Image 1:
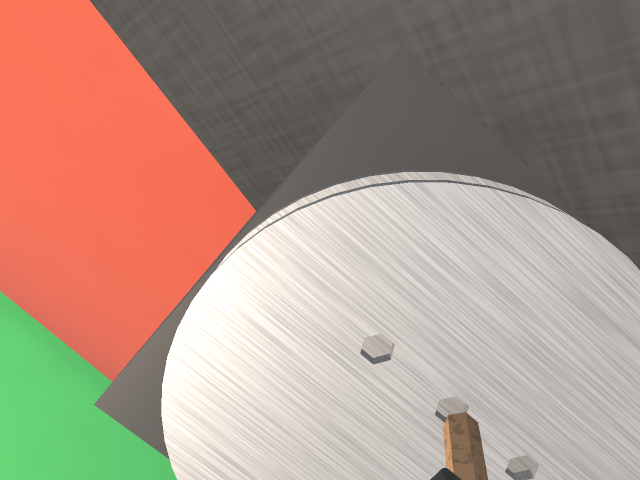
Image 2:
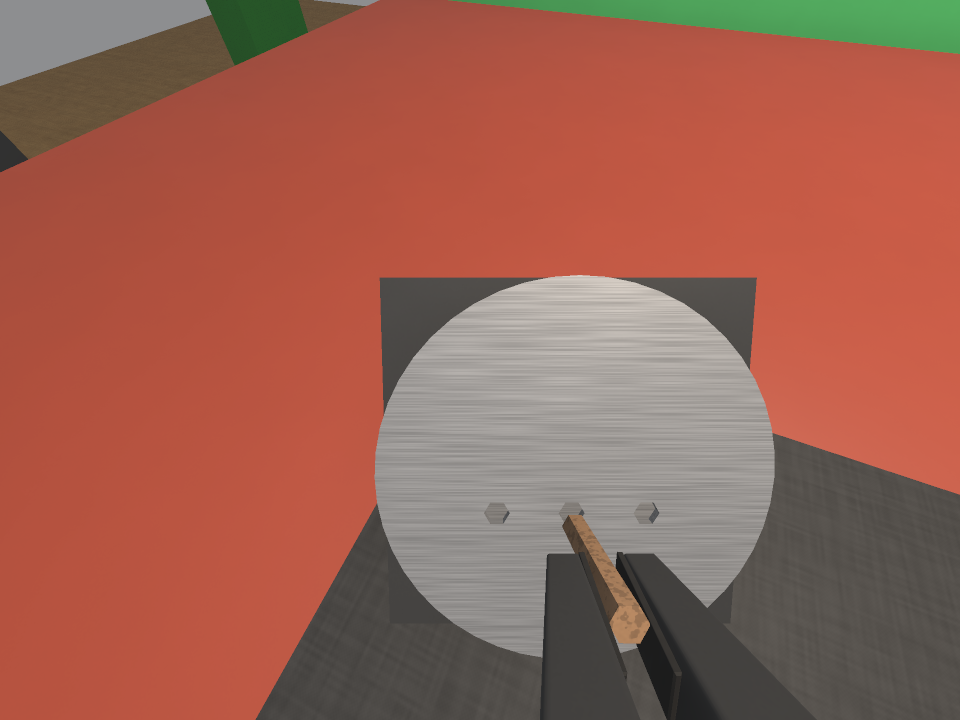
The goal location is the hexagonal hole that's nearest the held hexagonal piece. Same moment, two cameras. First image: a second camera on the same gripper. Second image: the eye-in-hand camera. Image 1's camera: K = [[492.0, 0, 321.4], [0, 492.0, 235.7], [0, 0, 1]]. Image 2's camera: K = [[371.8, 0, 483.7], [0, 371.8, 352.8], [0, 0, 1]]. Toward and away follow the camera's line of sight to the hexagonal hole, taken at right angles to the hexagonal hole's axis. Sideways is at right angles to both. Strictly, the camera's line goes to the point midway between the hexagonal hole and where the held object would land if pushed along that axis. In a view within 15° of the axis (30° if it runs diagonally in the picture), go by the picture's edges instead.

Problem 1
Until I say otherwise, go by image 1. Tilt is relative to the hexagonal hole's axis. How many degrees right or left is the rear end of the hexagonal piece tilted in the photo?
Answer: 6.6° left.
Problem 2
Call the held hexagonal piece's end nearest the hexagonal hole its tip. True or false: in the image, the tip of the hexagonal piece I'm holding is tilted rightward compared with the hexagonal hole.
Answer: True
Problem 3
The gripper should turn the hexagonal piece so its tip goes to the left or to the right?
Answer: So the tip goes to the left.
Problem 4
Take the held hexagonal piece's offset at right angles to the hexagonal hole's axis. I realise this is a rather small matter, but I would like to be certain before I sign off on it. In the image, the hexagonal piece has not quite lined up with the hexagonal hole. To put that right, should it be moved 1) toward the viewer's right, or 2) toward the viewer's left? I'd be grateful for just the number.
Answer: 2
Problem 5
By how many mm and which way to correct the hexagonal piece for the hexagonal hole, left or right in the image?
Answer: 1 mm left
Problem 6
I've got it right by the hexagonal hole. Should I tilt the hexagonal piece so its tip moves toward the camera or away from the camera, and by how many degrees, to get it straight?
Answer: Tip away from the camera, 4.3°
